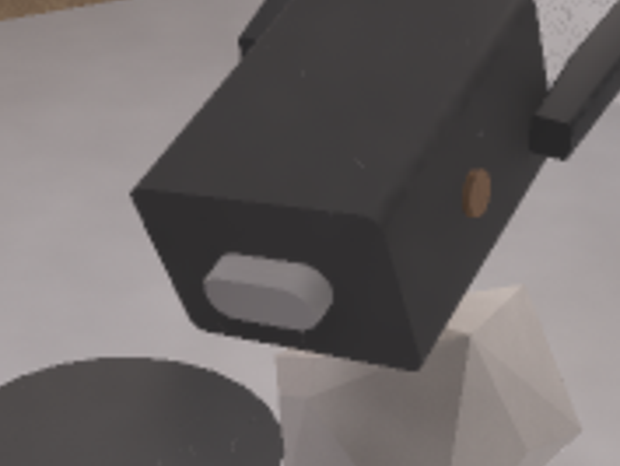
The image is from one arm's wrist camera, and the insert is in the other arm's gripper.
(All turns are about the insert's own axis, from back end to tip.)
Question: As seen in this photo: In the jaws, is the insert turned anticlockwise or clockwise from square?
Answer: Anticlockwise

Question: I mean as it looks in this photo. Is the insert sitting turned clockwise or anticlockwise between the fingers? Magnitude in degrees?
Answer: Anticlockwise, 13.0°
